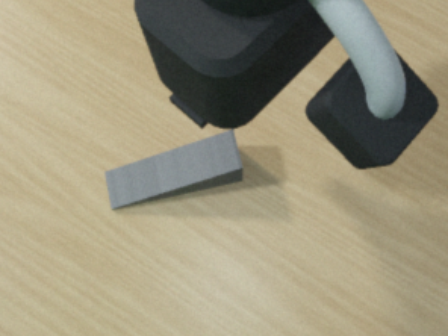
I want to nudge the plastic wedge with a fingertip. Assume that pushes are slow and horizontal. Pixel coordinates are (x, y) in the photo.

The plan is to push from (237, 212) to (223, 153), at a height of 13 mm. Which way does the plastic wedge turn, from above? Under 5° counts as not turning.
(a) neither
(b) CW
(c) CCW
c
